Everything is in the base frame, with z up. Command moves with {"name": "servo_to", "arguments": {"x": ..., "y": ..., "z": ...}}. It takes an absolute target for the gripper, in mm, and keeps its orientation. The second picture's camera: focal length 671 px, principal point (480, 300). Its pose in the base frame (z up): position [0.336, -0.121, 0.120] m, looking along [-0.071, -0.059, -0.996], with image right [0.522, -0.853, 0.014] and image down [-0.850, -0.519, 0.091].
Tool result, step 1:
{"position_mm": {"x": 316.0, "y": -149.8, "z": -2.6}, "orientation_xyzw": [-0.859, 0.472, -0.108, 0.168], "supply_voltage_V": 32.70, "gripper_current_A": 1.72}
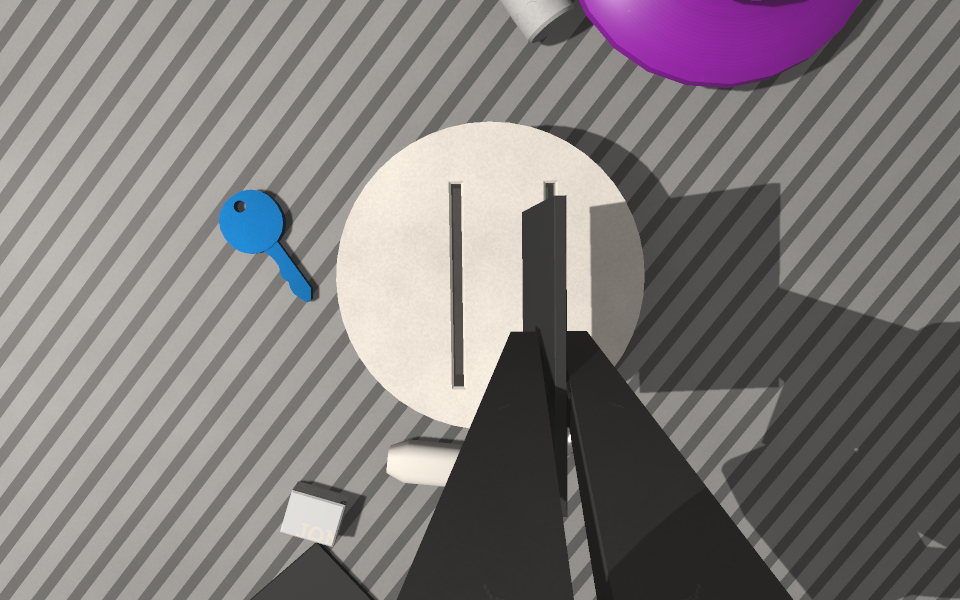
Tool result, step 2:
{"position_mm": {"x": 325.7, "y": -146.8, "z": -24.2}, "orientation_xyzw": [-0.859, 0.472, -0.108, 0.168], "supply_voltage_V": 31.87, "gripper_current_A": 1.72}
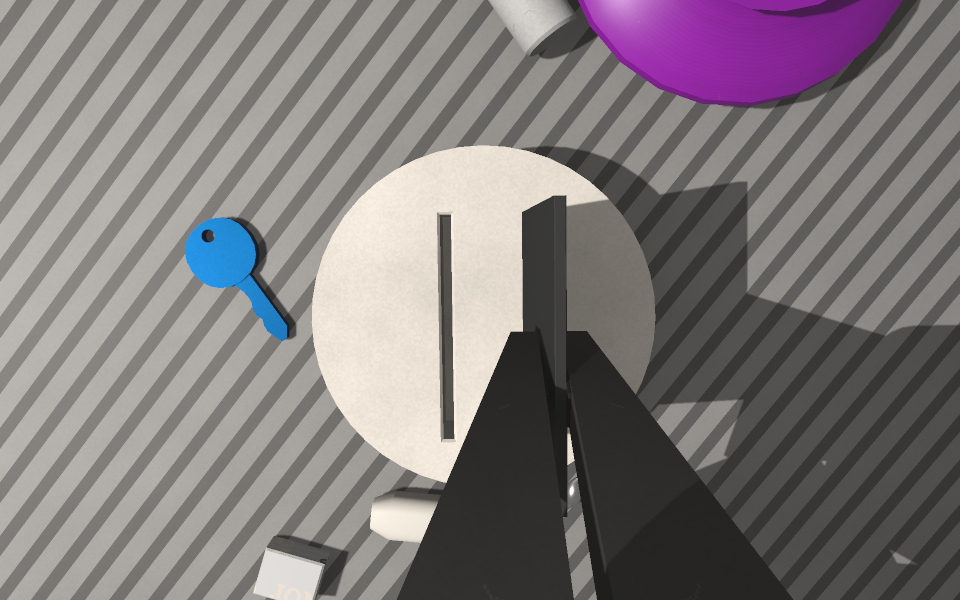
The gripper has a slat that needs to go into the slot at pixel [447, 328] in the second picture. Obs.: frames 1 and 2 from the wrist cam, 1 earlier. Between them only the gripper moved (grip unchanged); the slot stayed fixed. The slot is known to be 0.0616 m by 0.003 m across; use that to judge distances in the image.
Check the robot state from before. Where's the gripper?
{"x": 325.7, "y": -146.8, "z": -24.2}

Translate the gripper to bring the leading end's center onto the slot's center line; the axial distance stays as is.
{"name": "servo_to", "arguments": {"x": 314.1, "y": -129.2, "z": -24.2}}
